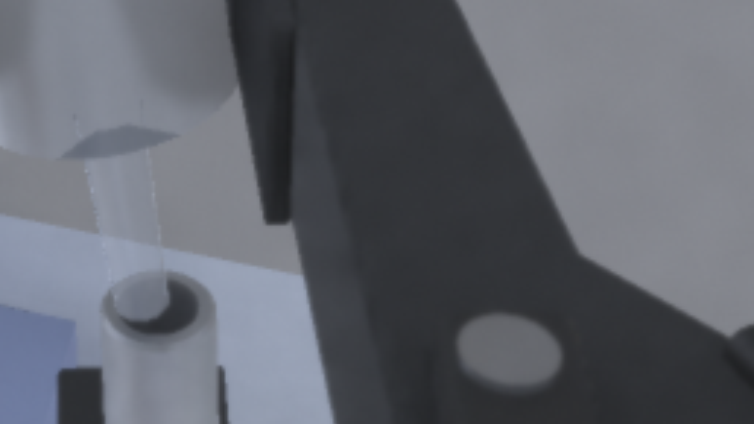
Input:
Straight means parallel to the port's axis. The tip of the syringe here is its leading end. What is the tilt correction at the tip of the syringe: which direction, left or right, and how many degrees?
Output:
Left, 7°

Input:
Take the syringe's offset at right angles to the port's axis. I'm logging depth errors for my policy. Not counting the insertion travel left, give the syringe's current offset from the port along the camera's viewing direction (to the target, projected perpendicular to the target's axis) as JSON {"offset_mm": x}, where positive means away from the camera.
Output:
{"offset_mm": -1.4}

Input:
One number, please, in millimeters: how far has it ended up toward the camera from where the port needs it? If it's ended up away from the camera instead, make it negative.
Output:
+1.4 mm

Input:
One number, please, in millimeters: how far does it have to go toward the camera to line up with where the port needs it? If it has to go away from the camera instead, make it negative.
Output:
-1.4 mm

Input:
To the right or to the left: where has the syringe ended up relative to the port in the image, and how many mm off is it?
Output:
To the left, 1.2 mm

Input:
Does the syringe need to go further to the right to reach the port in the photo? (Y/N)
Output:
Y

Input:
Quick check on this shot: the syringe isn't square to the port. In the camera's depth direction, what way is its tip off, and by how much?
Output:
Toward the camera, 3°
